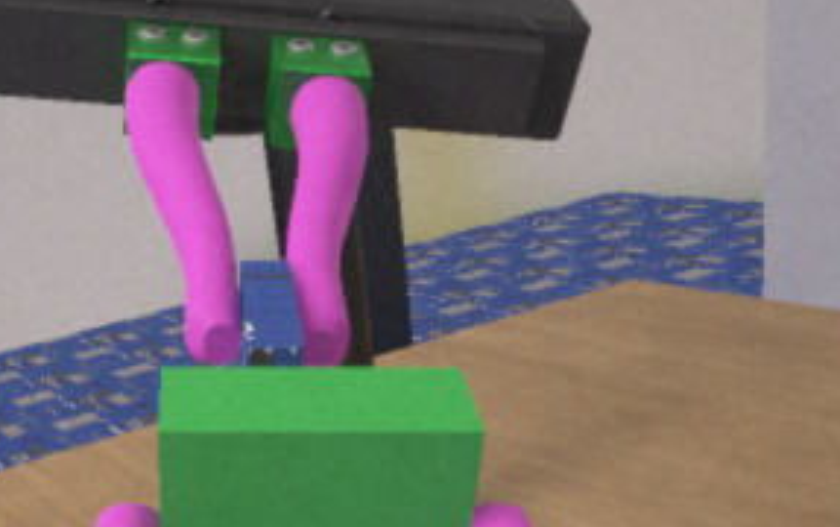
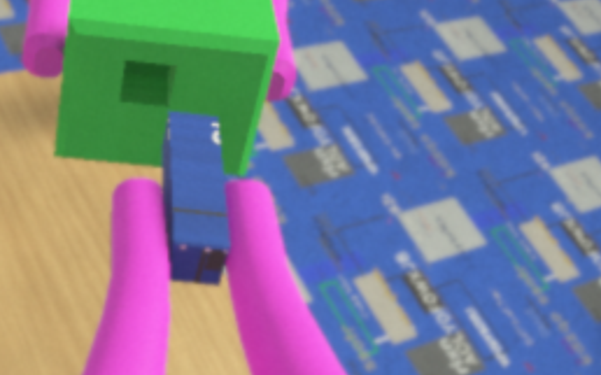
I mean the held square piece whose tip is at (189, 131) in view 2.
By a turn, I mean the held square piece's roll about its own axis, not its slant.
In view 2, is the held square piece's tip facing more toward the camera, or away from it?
away
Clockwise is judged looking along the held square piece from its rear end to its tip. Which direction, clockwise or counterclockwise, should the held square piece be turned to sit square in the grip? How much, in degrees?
counterclockwise, 5.9 degrees
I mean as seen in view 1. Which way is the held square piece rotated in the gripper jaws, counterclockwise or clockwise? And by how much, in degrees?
counterclockwise, 5.9 degrees
